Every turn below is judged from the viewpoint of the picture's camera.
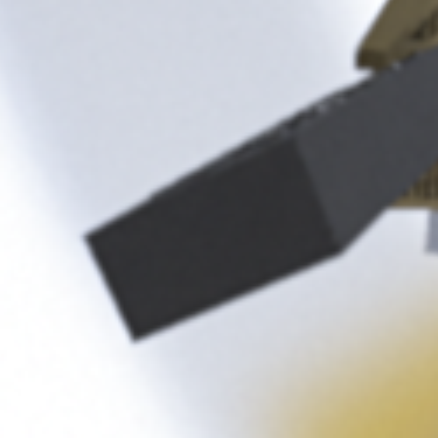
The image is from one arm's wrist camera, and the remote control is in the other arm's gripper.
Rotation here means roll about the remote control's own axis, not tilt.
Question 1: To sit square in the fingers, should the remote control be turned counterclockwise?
no

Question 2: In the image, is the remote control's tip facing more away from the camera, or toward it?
toward

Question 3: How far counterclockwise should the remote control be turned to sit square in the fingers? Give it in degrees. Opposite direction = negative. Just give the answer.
-28
